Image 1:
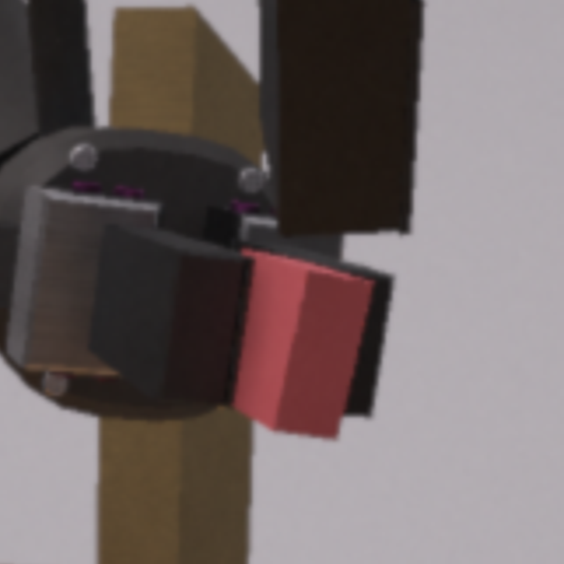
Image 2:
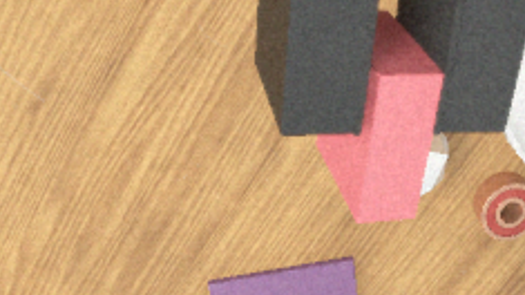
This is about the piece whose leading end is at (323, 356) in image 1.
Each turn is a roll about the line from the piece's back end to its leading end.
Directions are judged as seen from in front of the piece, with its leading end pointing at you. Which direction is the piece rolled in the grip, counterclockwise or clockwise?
clockwise

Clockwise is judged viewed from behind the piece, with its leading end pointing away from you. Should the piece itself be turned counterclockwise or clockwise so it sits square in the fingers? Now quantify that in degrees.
4.0° clockwise

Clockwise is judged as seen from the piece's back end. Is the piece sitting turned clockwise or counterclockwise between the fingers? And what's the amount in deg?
4.0° counterclockwise

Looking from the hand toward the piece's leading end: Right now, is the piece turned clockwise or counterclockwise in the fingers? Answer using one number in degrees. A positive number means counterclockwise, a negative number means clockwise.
4.0
